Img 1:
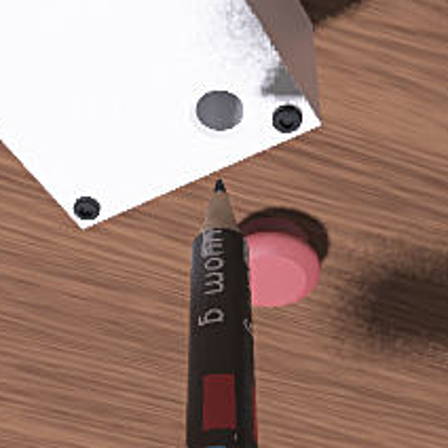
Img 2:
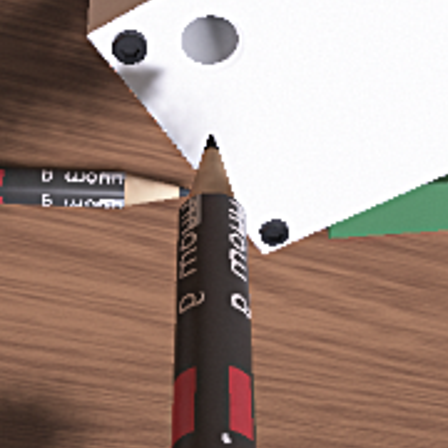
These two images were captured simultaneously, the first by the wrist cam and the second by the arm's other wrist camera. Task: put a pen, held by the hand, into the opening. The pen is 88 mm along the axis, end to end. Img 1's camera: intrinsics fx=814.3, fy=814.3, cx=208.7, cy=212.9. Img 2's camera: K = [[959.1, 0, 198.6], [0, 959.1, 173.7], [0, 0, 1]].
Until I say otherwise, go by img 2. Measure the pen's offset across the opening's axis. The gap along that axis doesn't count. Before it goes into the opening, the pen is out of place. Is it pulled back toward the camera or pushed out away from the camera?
Pushed out
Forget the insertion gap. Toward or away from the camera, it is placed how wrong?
Too far away from the camera
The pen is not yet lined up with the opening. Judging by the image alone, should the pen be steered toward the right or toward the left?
Toward the right
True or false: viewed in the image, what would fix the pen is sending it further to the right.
True
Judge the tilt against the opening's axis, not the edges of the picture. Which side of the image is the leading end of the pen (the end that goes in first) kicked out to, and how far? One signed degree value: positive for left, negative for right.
-3°
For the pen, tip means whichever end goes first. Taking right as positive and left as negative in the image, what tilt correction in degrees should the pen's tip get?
-3°
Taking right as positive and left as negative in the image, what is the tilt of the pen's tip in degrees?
3°
